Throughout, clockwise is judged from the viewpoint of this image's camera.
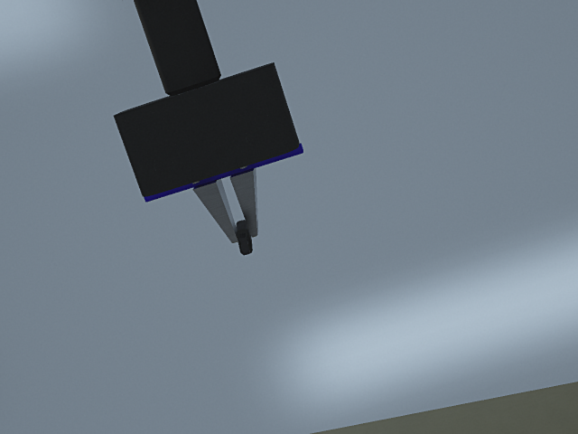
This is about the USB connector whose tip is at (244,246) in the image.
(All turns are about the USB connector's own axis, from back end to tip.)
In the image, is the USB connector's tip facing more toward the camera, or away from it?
Toward
